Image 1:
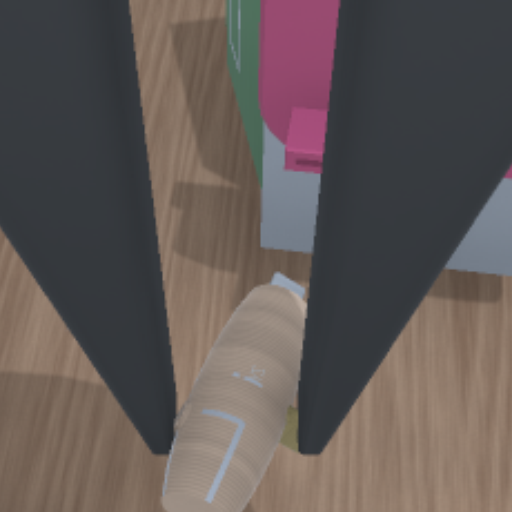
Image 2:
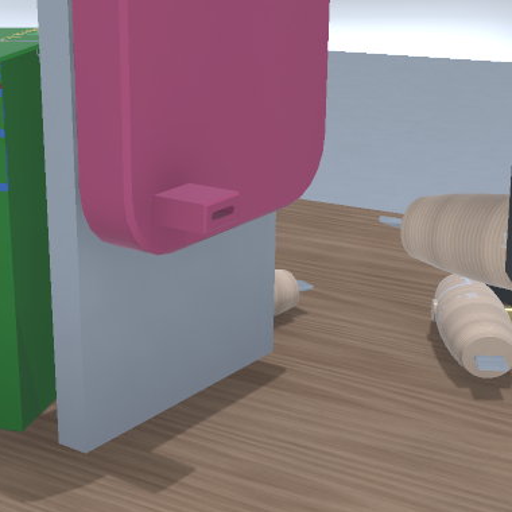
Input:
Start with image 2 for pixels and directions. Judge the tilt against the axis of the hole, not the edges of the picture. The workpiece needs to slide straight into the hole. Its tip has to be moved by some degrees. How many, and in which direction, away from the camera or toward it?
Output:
10 degrees, toward the camera.

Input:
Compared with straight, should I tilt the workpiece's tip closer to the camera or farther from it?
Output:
Closer to the camera.

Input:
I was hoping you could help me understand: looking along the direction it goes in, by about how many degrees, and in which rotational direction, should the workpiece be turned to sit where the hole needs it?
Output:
24° counterclockwise

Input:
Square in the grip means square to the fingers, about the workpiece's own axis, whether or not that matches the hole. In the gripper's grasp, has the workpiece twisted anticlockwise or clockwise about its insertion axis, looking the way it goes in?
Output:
Clockwise

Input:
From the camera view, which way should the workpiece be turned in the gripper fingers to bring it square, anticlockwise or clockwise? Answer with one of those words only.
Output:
anticlockwise

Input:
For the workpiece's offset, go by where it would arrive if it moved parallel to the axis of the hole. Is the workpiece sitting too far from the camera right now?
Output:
No

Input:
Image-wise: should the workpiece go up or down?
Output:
Down

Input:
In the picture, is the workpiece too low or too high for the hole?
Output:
It's too high in the picture.

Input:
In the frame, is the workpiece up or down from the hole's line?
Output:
It's up from the line in the frame.
